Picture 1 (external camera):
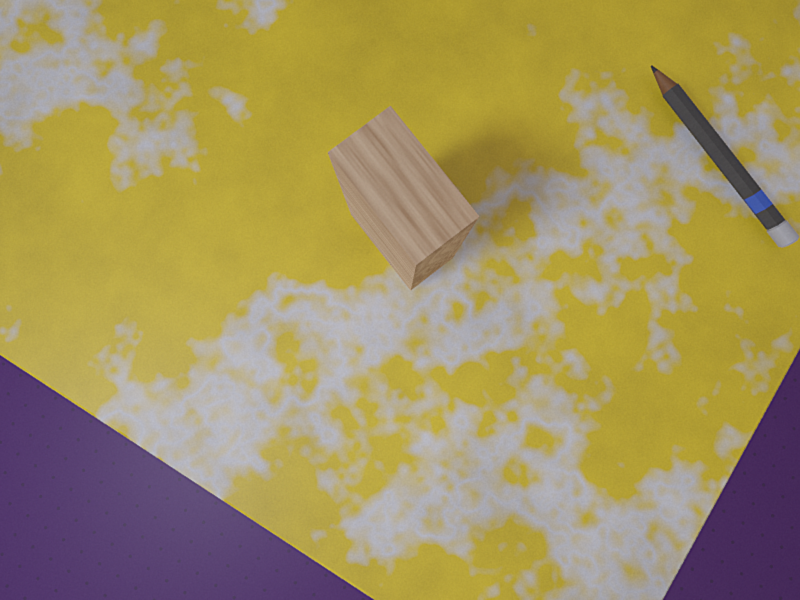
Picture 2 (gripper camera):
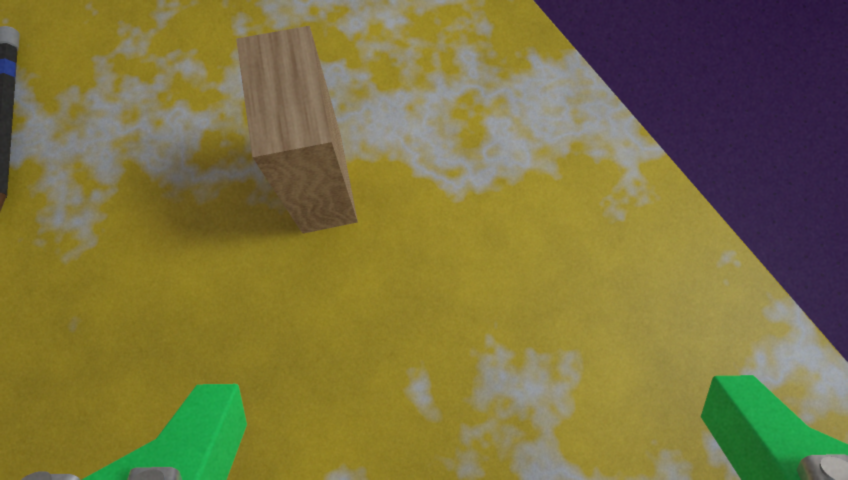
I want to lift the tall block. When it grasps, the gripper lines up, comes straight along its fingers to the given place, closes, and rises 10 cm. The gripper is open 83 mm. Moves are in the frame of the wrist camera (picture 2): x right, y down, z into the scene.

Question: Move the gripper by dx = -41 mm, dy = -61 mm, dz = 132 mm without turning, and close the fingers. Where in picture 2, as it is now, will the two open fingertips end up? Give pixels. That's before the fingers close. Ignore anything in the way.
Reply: (252, 164) and (447, 162)

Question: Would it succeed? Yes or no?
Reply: No
